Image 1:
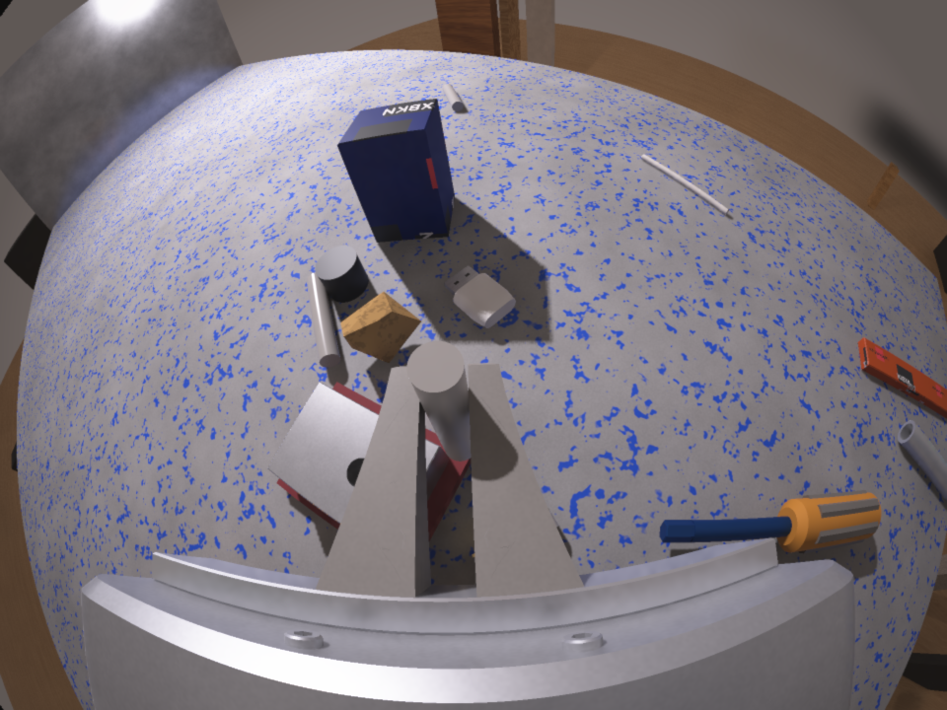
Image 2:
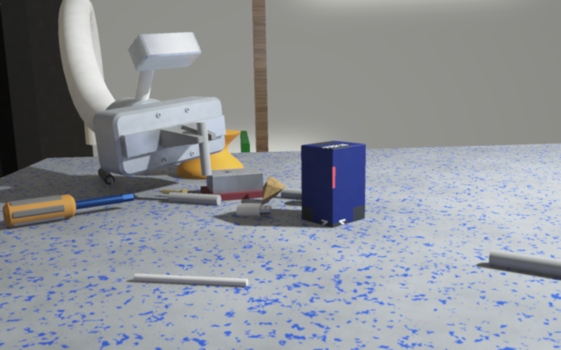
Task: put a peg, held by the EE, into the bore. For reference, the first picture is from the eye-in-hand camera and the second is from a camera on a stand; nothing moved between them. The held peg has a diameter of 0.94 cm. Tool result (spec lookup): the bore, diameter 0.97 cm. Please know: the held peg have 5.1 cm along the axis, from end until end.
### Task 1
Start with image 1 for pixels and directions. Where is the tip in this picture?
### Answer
(460, 445)

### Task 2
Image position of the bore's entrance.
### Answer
(360, 473)

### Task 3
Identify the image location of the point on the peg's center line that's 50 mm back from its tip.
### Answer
(435, 367)

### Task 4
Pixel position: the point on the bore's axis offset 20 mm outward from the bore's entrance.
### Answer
(330, 457)

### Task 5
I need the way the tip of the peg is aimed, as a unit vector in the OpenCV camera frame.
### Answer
[0.01, 0.46, 0.89]

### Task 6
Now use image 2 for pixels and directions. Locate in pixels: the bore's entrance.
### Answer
(227, 171)

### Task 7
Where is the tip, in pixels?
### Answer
(206, 174)

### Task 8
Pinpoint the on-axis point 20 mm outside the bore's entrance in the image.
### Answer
(226, 152)

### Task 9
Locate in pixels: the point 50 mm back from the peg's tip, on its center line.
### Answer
(201, 122)

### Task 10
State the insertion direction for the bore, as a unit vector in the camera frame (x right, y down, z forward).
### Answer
[0.02, 0.98, 0.18]

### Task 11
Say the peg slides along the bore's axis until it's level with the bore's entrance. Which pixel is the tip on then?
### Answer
(206, 177)

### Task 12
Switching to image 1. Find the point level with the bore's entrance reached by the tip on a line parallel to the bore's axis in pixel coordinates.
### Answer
(461, 447)

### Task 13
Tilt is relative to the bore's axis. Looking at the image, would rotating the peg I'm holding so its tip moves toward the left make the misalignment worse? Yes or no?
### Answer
Yes

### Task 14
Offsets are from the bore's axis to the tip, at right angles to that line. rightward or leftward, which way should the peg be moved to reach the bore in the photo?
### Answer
leftward

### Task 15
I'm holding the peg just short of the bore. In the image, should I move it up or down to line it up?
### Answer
down

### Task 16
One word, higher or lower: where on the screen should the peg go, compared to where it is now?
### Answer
lower

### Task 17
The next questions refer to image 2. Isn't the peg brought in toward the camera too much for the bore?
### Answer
Yes

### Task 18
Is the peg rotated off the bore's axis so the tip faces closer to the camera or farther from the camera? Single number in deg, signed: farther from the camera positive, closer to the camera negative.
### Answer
2
